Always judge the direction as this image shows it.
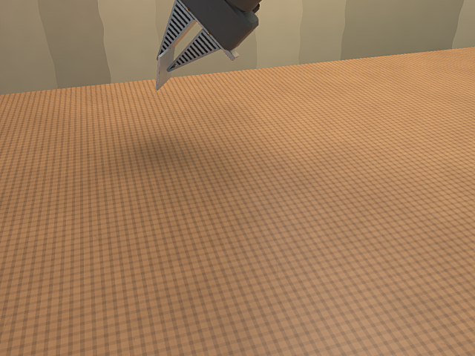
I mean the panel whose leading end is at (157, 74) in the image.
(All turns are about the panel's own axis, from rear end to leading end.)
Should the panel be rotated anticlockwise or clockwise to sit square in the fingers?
clockwise
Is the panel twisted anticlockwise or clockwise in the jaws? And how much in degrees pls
anticlockwise, 29 deg
